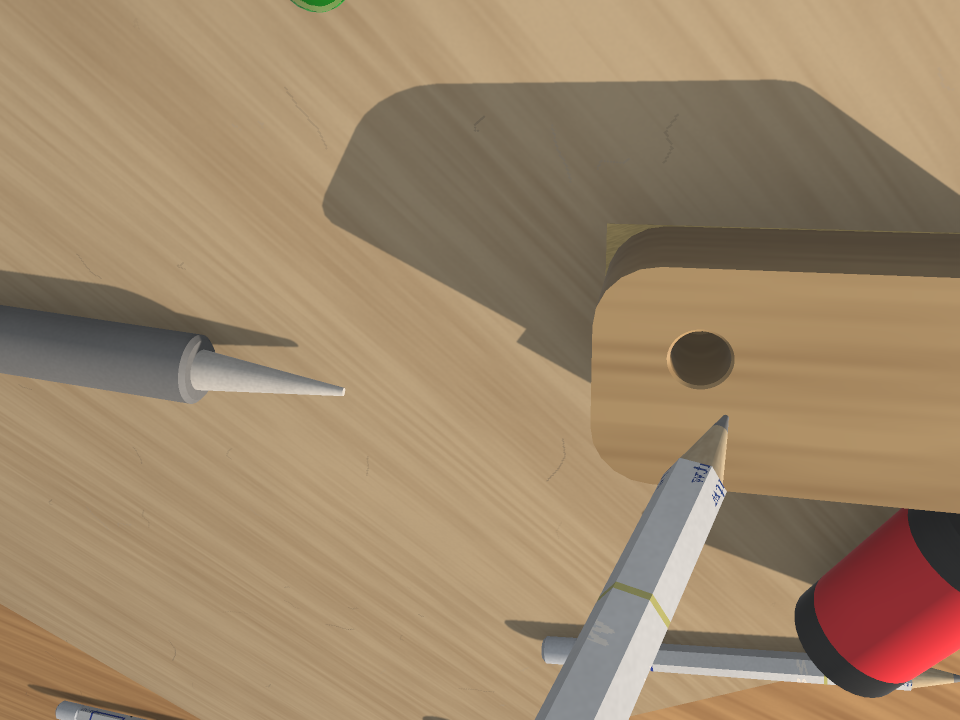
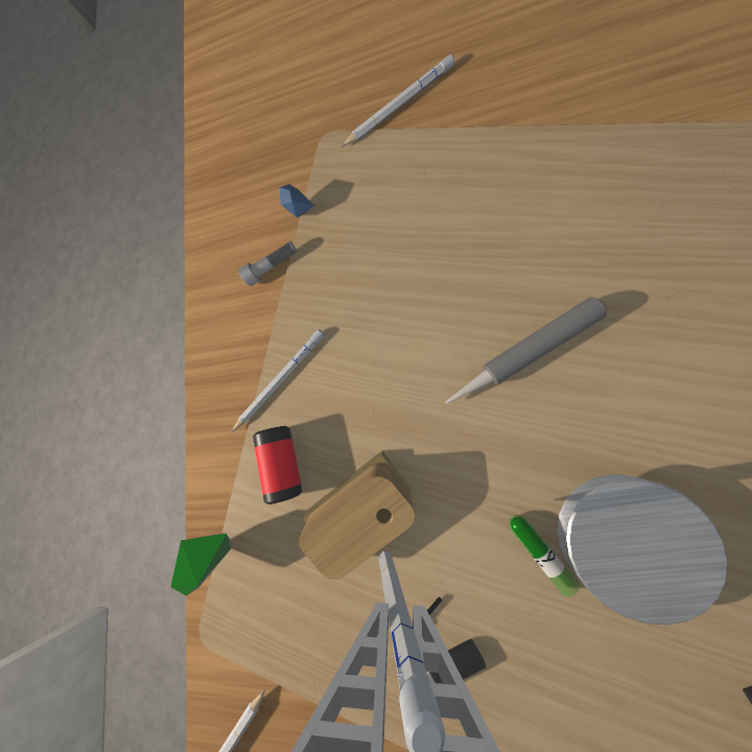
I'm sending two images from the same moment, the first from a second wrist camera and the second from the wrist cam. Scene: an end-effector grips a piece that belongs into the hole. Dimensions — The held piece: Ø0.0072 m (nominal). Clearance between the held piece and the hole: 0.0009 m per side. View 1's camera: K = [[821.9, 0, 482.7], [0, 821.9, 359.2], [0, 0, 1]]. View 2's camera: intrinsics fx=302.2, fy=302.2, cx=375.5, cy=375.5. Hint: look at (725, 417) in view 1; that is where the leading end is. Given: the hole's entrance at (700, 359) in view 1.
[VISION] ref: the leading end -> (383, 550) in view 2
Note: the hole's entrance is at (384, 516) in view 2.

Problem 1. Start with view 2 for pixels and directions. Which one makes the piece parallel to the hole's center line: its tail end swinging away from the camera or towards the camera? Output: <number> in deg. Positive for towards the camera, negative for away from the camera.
-19
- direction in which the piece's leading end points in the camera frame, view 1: [0.48, -0.54, 0.69]
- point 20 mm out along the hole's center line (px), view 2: (383, 537)
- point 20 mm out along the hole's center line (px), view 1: (700, 423)
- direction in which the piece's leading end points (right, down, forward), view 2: [-0.05, 0.24, 0.97]
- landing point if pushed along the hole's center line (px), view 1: (720, 339)
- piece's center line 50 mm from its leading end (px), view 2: (393, 596)
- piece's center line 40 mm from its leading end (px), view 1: (599, 680)
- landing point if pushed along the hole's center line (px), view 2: (384, 523)
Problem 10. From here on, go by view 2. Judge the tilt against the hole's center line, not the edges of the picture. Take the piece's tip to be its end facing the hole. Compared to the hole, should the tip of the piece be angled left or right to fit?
Right.
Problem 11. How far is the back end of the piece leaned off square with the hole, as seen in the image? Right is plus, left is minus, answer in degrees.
5°
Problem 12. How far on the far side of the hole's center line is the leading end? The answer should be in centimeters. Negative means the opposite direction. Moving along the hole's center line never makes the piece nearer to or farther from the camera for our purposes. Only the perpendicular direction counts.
0.44
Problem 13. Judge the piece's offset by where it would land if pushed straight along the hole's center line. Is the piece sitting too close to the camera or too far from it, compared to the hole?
Too far
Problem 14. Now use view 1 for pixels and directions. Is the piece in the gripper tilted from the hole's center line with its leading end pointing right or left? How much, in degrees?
right, 18°
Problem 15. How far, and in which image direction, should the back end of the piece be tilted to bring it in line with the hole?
18° to the right
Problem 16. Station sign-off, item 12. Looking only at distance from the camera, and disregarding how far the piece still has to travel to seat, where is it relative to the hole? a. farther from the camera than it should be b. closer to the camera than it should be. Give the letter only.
b
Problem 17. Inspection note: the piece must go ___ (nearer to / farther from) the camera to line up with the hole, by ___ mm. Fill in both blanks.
Farther from, 3.2 mm
